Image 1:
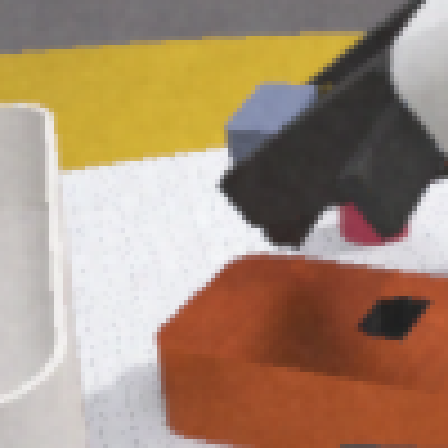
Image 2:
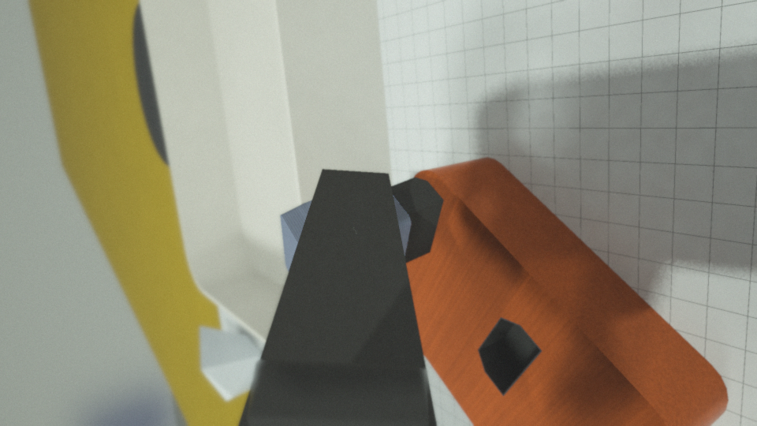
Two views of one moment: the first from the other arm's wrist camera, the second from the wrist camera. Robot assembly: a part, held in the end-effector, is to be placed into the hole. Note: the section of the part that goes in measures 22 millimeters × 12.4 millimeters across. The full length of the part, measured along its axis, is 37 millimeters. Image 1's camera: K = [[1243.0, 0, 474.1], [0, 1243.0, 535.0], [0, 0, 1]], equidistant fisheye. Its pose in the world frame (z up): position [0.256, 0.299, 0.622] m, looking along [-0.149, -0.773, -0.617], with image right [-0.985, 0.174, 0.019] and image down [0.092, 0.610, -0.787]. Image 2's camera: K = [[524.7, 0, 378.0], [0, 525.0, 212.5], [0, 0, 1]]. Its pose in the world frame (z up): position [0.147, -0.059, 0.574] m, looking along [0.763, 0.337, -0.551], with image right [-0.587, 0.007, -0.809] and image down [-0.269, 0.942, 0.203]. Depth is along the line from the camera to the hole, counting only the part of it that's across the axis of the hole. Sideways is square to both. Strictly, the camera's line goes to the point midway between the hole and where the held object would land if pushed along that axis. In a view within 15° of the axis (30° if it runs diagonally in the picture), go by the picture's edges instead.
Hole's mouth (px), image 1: (392, 316)
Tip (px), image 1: (294, 224)
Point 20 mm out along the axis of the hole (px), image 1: (391, 243)
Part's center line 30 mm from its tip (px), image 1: (275, 131)
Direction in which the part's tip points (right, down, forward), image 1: [0.07, 0.63, 0.77]
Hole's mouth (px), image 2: (504, 353)
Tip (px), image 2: (424, 211)
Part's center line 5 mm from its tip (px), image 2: (408, 217)
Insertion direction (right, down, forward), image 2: [0.81, -0.20, 0.55]
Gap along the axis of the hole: 0.0109 m
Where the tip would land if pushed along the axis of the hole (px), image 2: (453, 203)
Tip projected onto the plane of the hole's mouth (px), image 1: (296, 260)

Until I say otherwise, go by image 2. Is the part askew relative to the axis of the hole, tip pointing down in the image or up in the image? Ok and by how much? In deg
Up, 4.7 deg

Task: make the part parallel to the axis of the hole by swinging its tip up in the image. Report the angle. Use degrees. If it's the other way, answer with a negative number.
-4.7

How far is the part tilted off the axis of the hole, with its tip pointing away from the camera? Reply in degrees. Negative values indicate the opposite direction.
-12.6

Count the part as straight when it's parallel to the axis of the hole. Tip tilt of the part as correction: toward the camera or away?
As correction, the tip should be tilted 12.6° away from the camera.

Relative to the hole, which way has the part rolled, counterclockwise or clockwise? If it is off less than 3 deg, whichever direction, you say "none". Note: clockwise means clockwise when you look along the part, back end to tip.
none

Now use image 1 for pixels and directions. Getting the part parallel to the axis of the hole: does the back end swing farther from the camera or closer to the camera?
Farther

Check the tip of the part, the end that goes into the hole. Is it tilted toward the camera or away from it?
Away from it
